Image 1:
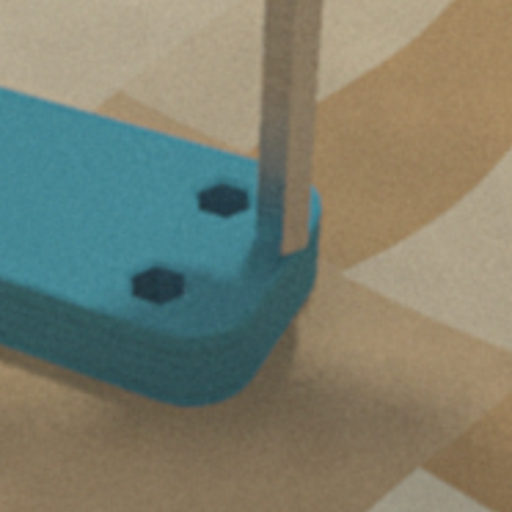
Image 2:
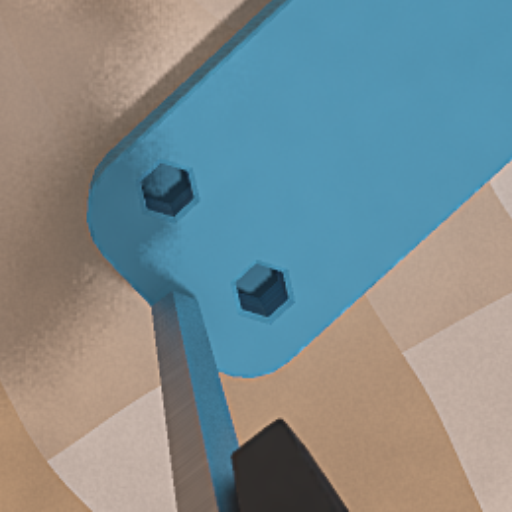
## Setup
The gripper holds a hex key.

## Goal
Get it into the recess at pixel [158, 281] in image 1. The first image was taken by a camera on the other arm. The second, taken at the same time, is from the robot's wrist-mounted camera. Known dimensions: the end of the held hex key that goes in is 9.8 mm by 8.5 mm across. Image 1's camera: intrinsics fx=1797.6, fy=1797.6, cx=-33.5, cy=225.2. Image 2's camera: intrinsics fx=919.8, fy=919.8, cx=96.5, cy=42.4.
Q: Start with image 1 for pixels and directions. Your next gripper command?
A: Turn the hex key 4° anticlockwise, as seen from its rear end. Shift the hex key 20 mm to the left and 10 mm nearer to the camera. Then guide it straight in.
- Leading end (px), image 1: (280, 239)
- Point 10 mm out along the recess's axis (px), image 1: (158, 235)
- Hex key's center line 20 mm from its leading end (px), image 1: (285, 144)
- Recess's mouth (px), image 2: (167, 191)
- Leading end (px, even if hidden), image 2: (176, 315)
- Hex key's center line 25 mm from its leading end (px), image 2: (187, 370)
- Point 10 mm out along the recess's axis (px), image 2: (171, 203)
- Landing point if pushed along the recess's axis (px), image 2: (175, 313)
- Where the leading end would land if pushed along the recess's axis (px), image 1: (280, 245)

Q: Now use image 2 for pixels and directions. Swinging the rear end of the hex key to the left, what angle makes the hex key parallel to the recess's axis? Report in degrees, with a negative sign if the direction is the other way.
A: 0
